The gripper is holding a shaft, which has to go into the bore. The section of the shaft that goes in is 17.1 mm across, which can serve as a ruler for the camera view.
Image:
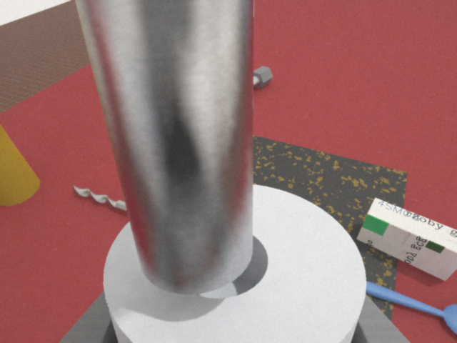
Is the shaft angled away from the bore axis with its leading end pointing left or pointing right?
right
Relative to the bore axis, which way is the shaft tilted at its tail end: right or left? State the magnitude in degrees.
2 degrees left
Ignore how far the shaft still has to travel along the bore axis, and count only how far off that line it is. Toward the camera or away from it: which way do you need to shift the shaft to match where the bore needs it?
Away
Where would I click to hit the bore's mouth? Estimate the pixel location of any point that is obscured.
(219, 256)
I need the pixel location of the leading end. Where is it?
(197, 255)
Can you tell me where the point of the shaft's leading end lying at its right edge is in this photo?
(242, 251)
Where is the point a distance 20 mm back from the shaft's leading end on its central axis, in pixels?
(183, 134)
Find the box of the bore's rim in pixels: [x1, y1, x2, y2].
[170, 226, 268, 297]
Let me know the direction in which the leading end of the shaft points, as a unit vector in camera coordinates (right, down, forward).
[0.04, 0.88, 0.47]
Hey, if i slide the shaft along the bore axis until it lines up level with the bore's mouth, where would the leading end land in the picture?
(199, 279)
